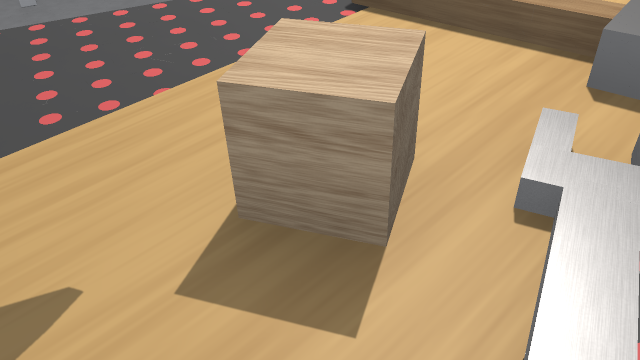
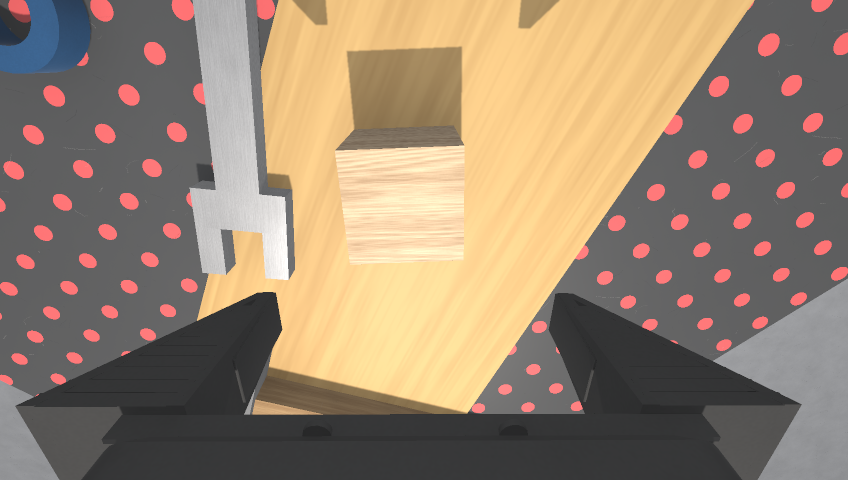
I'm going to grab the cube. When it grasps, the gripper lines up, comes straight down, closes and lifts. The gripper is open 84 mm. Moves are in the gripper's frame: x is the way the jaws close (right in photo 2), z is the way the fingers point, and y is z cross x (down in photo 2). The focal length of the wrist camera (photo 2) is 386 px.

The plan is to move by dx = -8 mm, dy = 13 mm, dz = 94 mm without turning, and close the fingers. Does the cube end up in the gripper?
Yes

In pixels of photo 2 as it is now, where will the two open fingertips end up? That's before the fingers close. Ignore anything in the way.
(324, 227) and (480, 228)

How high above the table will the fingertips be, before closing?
35 mm

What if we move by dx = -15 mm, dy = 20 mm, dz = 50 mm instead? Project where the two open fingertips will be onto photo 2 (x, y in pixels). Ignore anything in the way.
(288, 282) and (476, 283)

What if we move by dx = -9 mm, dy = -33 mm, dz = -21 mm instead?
(186, 244) and (565, 246)

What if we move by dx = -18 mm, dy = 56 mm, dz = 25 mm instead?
(275, 385) and (472, 385)

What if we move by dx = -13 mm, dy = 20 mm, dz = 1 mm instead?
(248, 360) and (502, 360)
